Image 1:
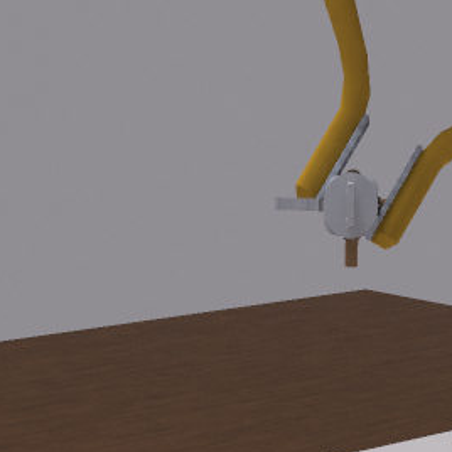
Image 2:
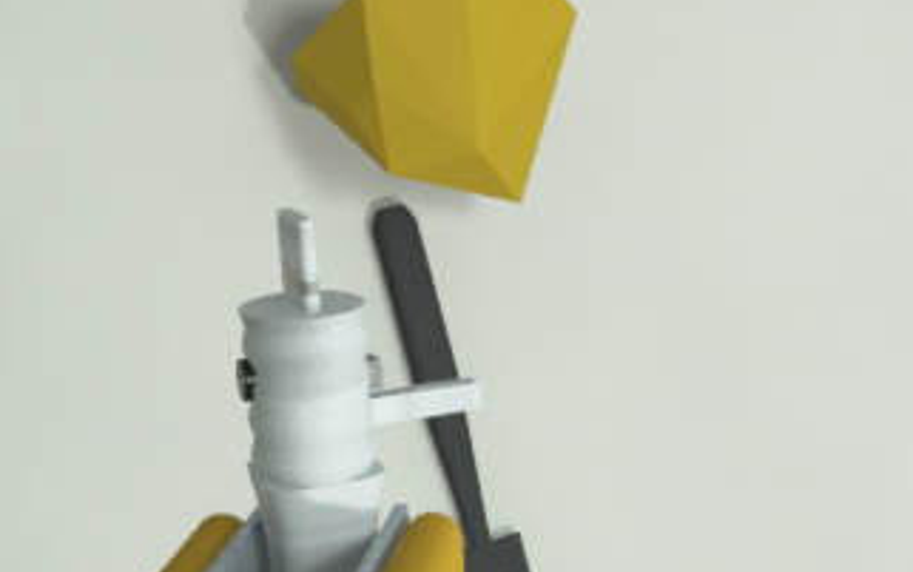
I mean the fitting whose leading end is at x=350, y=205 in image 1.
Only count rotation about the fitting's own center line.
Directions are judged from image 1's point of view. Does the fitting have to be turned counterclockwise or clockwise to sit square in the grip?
clockwise
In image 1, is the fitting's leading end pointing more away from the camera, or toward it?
toward
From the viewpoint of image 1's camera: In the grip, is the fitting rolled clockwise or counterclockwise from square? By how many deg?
28° counterclockwise
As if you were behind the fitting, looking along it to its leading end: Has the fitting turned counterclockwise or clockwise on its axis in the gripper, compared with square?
clockwise
